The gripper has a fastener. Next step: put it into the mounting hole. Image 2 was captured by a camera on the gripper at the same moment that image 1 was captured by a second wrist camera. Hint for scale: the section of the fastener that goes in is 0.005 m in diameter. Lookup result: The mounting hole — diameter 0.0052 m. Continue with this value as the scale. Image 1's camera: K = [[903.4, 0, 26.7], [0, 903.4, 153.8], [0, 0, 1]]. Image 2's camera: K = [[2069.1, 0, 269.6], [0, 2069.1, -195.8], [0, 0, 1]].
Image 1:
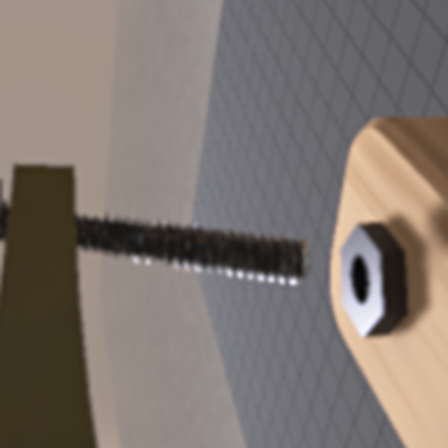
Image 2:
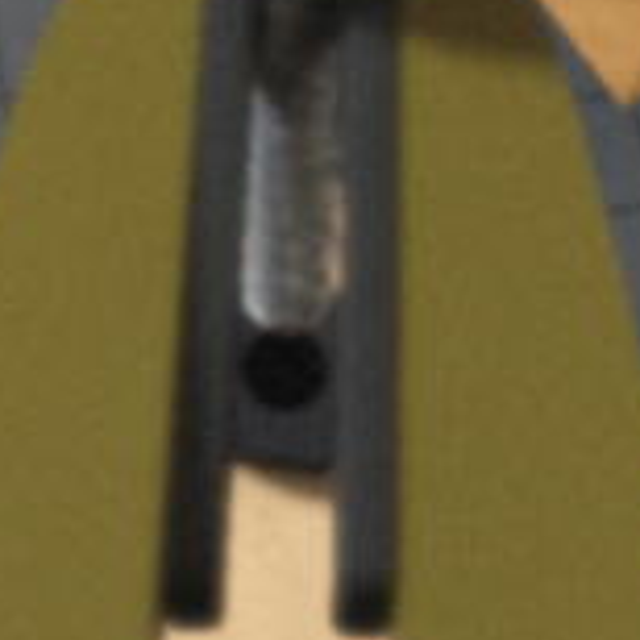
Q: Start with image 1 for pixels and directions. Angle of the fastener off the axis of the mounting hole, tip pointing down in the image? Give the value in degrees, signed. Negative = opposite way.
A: 9
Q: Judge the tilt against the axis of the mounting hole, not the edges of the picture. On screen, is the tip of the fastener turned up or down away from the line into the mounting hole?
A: down
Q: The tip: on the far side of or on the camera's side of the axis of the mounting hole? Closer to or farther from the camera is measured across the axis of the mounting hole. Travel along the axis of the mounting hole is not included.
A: Far side
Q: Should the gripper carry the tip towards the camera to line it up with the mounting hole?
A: Yes
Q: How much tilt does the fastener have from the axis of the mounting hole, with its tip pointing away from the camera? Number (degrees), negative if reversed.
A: -5
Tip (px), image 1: (303, 261)
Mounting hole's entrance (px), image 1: (359, 279)
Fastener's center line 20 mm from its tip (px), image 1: (113, 236)
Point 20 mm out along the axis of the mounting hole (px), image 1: (168, 284)
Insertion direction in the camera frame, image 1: [1.00, -0.02, 0.03]
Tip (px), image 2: (287, 294)
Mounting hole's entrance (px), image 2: (285, 368)
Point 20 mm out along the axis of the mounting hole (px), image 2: (290, 228)
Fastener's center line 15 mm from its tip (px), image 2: (296, 135)
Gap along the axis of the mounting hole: 0.54 cm
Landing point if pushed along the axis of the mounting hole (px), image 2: (286, 329)
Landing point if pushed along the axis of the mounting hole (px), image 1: (353, 260)
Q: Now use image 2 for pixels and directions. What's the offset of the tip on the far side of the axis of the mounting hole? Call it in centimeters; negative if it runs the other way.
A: 0.23
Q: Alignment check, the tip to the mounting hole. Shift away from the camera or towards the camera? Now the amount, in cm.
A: 0.23 cm towards
